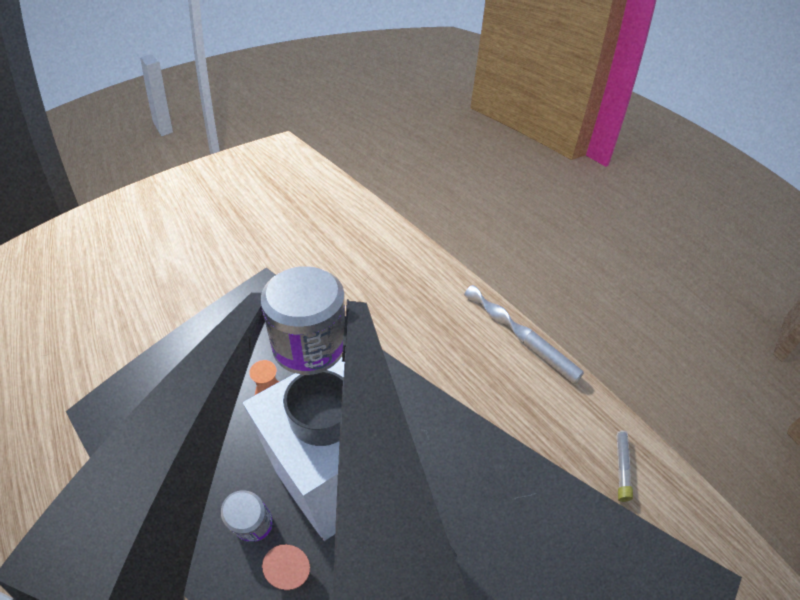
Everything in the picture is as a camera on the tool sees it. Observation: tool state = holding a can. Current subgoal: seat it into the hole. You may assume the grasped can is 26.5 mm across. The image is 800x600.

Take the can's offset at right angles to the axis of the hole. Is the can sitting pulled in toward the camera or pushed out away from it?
Pulled in toward the camera, 1.4 mm.
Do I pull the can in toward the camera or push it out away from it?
Push it out away from the camera, 1.4 mm.
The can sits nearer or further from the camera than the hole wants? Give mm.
Nearer, 1.4 mm.
